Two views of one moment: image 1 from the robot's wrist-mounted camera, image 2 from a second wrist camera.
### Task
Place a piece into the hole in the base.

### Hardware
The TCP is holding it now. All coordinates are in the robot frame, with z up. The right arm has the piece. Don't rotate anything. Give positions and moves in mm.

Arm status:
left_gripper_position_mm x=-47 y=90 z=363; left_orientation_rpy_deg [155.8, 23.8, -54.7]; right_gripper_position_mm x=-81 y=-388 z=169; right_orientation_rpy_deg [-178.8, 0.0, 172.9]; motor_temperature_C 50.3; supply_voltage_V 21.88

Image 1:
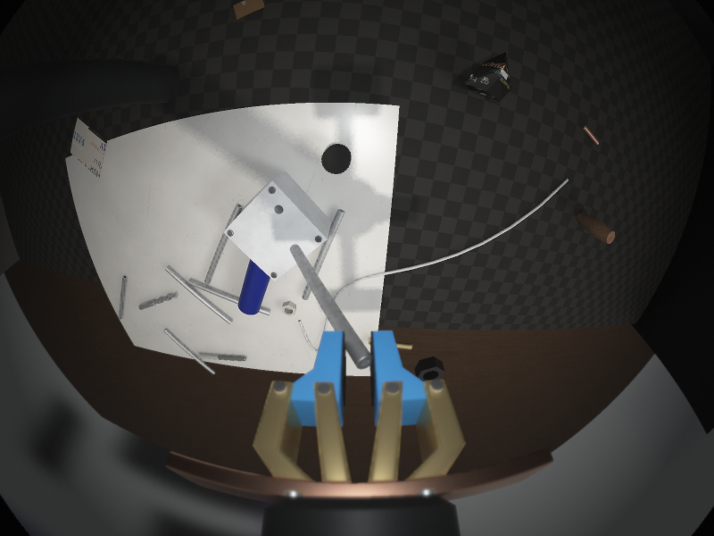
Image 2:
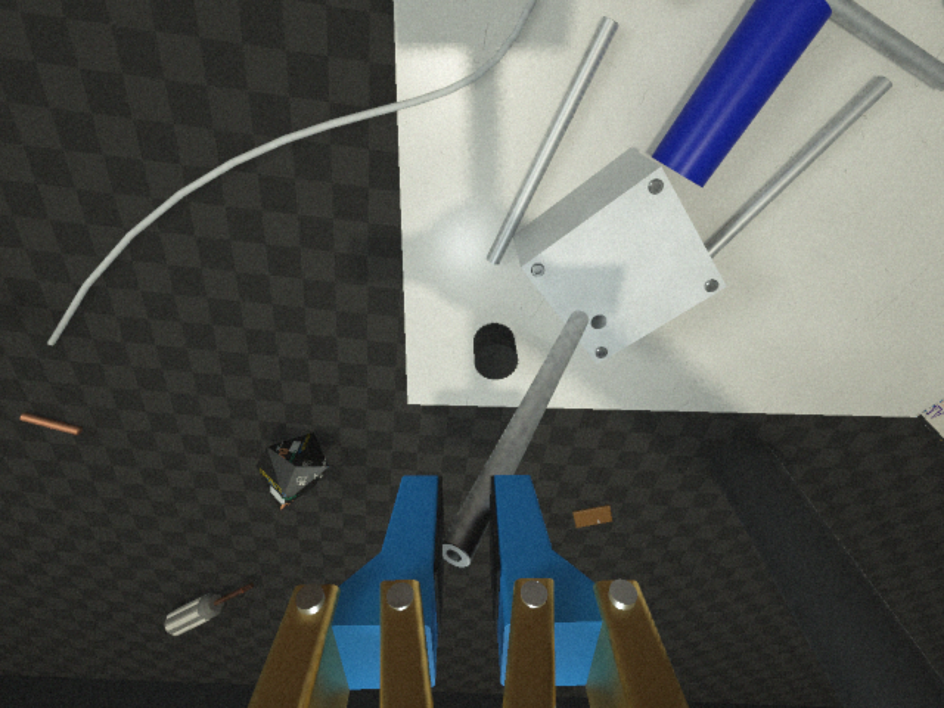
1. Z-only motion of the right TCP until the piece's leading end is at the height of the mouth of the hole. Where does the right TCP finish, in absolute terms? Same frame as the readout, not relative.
x=-81 y=-388 z=136
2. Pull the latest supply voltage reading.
21.88 V
